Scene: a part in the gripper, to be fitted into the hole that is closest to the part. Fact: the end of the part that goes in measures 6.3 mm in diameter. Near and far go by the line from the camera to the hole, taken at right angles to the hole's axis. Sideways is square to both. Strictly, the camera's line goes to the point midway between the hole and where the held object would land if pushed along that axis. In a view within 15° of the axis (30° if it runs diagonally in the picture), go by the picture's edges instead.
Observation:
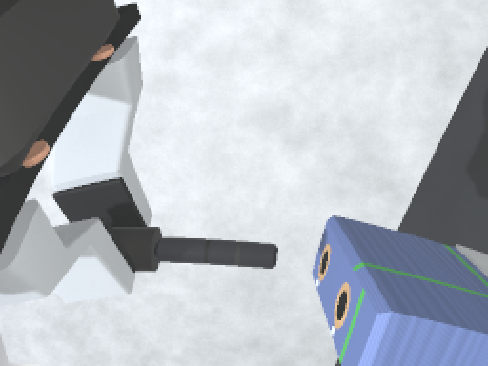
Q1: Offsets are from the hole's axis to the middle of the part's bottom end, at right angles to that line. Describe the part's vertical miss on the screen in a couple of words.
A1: Too far down
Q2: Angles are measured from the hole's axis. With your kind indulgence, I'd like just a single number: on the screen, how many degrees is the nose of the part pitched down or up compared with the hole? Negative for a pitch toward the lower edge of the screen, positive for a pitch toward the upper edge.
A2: +4°
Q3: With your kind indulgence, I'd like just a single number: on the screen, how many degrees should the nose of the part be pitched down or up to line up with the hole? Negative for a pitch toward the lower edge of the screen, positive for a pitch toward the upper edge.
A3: -4°
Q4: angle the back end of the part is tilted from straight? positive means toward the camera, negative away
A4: -6°
